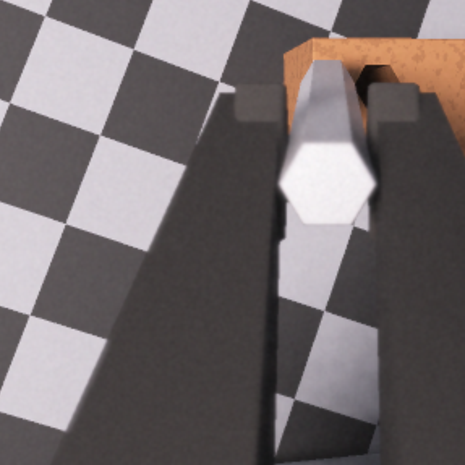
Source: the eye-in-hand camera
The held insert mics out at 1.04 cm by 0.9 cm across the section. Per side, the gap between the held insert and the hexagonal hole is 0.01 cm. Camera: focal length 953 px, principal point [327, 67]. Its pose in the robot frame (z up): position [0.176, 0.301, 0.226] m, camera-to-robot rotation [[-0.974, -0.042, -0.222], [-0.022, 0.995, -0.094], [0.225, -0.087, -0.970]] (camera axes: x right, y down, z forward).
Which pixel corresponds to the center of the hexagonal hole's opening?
[378, 86]

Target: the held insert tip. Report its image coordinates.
[327, 82]

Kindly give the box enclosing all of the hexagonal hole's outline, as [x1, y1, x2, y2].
[355, 64, 401, 108]

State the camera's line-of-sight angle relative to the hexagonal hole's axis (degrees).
16.5°

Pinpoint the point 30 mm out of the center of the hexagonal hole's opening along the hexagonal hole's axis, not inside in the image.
[424, 75]

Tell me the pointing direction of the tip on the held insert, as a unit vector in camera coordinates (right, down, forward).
[0.00, -0.11, 0.99]

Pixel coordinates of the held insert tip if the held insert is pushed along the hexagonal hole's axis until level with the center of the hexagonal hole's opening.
[314, 86]

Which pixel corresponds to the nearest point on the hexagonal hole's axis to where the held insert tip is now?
[394, 82]

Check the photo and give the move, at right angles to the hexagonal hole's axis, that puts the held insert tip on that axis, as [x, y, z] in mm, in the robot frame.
[-13.6, -0.5, 0.0]

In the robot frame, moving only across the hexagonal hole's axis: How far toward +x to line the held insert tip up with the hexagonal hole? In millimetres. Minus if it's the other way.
-13.6

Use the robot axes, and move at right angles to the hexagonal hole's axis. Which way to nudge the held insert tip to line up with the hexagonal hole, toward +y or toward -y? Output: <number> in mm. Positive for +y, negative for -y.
-0.5

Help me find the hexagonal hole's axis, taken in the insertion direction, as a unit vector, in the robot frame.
[0.00, 0.00, -1.00]

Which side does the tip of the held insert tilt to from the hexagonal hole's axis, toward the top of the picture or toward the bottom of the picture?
Up

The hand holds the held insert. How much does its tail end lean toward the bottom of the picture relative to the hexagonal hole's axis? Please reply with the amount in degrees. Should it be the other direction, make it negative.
+11.6

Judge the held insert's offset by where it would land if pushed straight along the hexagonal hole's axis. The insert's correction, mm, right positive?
13.6 mm

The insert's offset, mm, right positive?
-13.6 mm

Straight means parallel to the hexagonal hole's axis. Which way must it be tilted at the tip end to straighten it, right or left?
left

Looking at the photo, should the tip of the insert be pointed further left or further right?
It should be pointed further left.

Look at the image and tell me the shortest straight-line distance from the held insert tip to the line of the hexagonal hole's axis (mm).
13.6 mm
